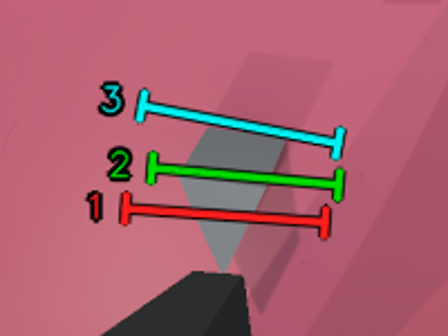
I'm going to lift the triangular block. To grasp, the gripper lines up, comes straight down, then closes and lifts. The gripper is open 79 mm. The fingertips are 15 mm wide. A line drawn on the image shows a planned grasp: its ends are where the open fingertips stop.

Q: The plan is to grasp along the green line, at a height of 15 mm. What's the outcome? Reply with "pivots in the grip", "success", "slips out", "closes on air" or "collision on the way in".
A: success
